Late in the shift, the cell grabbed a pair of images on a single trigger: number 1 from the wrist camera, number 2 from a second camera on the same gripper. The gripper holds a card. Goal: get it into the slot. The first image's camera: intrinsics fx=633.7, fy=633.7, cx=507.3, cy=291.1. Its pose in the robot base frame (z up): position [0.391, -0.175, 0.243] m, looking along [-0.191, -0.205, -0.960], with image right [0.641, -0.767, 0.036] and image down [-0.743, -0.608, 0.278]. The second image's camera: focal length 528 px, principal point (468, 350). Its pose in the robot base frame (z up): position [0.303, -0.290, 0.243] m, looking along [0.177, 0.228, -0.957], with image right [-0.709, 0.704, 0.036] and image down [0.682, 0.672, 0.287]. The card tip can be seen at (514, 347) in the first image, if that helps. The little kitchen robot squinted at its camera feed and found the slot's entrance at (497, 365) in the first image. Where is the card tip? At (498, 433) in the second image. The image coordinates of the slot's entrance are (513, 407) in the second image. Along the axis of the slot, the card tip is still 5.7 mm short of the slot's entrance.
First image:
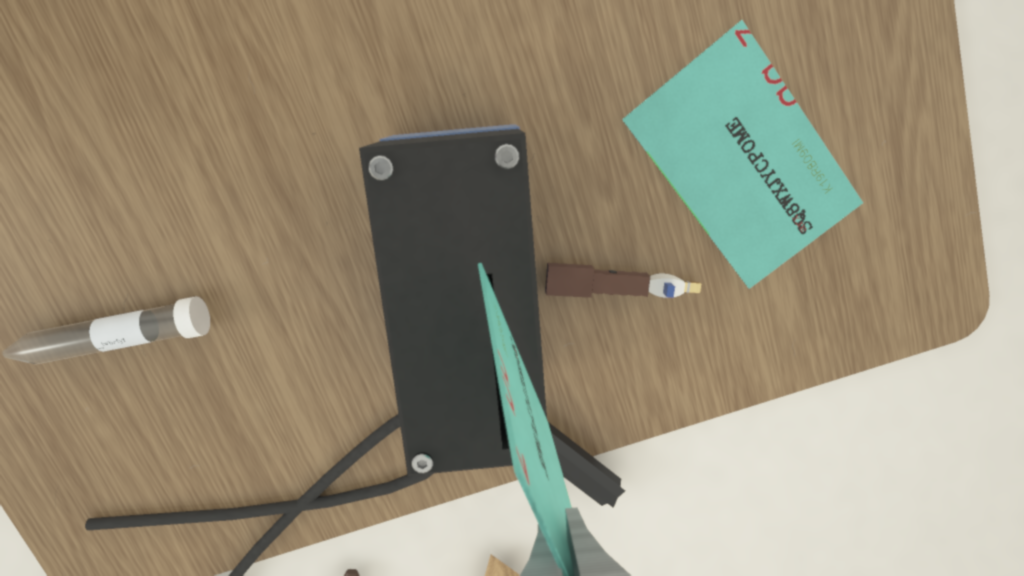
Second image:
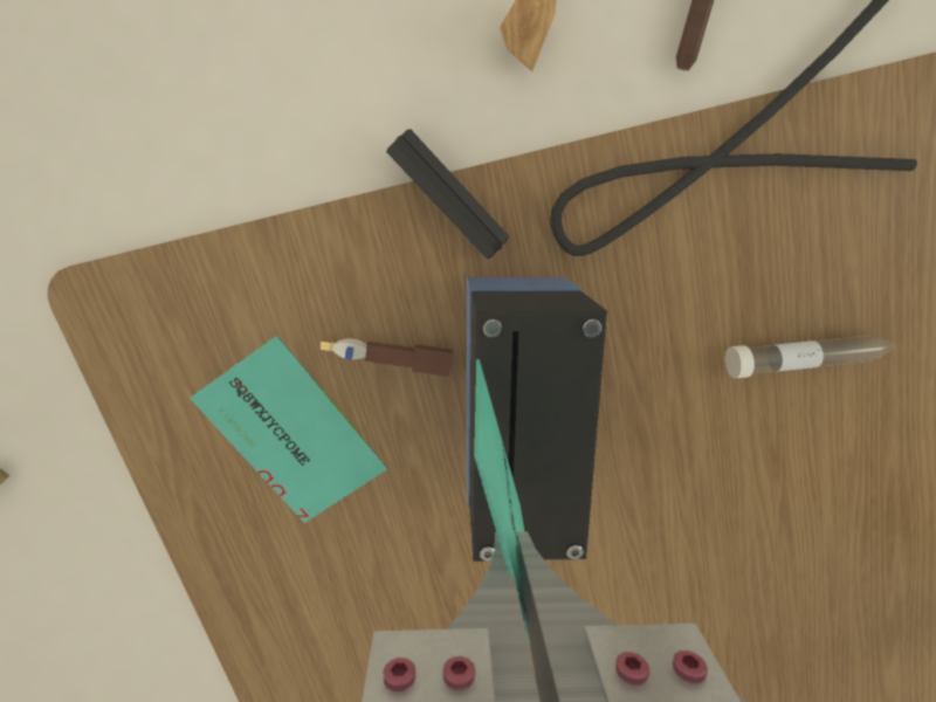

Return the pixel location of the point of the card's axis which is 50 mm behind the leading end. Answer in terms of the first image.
(542, 457)
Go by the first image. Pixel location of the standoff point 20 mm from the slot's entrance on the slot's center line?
(499, 395)
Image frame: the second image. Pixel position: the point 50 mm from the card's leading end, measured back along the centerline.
(506, 500)
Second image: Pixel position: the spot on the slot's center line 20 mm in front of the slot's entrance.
(520, 432)
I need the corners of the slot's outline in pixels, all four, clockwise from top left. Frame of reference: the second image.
(512, 332), (518, 331), (513, 477), (507, 477)
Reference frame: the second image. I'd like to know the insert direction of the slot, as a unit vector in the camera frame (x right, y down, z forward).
[-0.04, -0.29, 0.96]
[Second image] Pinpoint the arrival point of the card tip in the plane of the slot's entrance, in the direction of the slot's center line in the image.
(497, 426)
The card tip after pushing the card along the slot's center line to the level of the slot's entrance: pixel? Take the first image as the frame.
(513, 340)
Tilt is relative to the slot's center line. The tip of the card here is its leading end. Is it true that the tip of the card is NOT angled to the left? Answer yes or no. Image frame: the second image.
yes
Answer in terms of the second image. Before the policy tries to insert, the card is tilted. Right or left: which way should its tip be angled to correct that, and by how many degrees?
Left, 1.5 degrees
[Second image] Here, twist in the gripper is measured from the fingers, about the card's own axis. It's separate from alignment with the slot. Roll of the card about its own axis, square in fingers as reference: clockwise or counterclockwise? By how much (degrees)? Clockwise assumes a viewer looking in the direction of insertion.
counterclockwise, 15.8°
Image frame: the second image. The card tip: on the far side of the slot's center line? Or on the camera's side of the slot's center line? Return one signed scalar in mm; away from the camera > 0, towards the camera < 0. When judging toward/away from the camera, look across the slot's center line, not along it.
5.6
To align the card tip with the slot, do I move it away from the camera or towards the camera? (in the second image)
towards
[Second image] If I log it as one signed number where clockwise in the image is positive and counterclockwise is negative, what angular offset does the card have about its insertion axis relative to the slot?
-16.0°
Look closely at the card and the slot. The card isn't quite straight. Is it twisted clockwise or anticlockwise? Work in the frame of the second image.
anticlockwise
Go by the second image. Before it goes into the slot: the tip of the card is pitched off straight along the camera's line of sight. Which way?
Away from the lens
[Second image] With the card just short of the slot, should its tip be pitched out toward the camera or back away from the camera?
Out toward the camera
